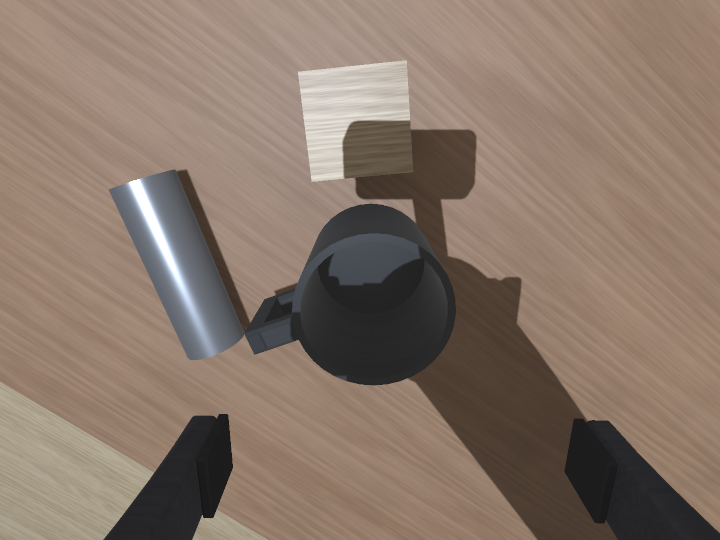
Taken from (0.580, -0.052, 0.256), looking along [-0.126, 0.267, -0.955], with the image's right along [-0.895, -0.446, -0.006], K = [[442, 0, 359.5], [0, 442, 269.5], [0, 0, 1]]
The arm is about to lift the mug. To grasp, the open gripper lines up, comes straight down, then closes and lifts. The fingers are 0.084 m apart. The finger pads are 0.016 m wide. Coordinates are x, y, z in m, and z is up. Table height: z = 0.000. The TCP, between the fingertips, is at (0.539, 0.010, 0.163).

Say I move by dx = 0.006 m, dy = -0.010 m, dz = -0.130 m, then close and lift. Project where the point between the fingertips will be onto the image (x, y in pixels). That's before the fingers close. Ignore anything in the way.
(379, 257)

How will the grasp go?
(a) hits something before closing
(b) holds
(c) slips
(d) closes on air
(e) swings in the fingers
b

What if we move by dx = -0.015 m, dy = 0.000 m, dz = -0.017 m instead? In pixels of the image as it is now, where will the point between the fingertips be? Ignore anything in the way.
(439, 422)

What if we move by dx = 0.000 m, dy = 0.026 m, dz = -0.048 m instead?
(356, 408)

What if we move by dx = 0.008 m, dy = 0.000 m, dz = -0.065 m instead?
(367, 322)

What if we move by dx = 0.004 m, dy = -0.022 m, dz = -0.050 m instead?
(408, 291)
